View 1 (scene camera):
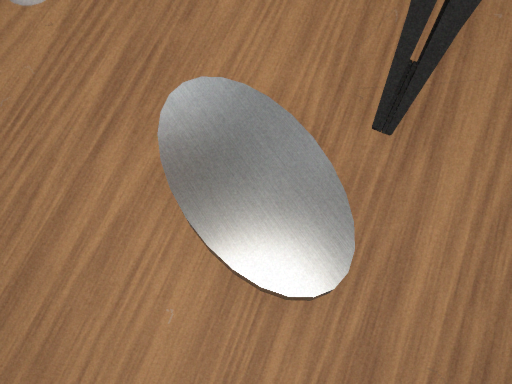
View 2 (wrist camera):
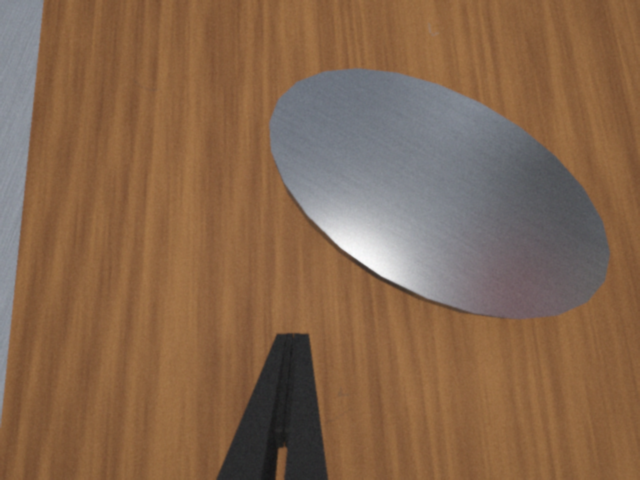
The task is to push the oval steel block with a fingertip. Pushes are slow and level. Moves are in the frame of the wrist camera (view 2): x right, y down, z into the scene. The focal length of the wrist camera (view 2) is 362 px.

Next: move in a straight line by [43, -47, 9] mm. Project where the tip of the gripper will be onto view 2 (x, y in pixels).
[417, 198]

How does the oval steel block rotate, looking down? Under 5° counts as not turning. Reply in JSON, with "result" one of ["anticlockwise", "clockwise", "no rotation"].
{"result": "no rotation"}
